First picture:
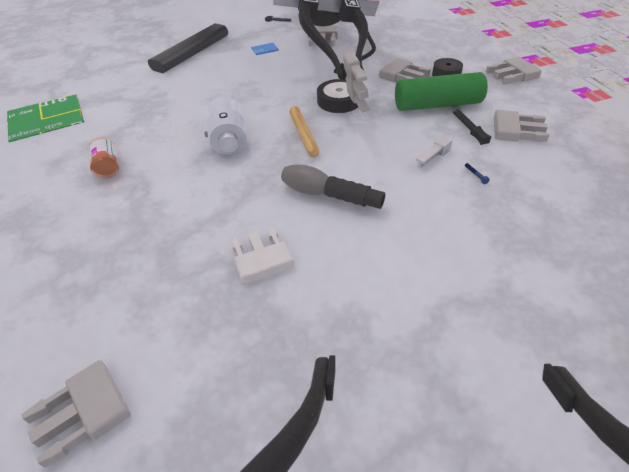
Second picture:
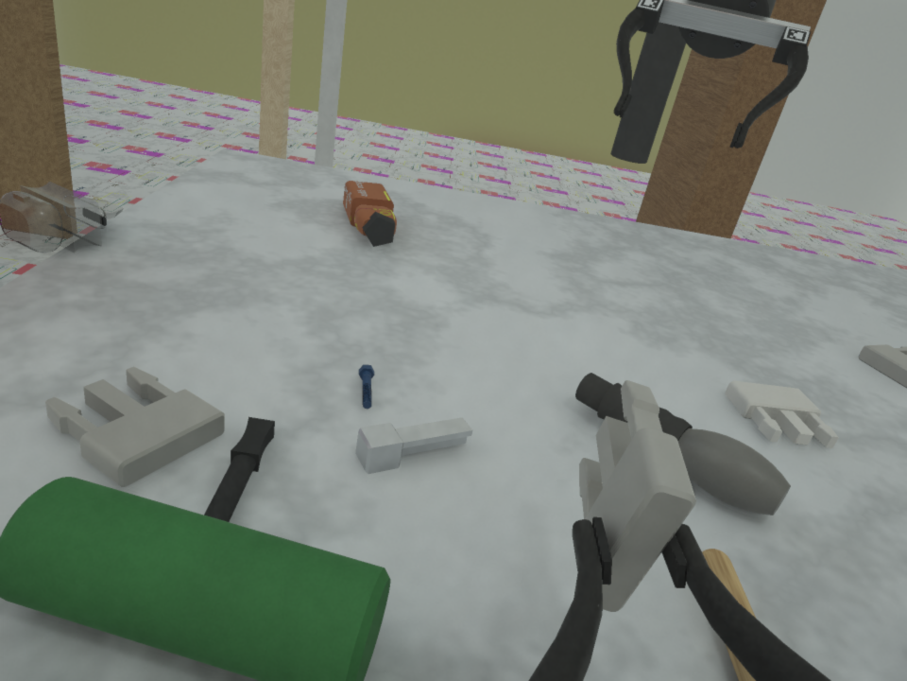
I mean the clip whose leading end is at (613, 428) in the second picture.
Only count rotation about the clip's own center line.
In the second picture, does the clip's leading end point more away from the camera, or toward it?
away
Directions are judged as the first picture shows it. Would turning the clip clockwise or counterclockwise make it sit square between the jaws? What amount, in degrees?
20° clockwise
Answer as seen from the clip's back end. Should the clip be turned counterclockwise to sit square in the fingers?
yes
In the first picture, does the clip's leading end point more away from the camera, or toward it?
toward
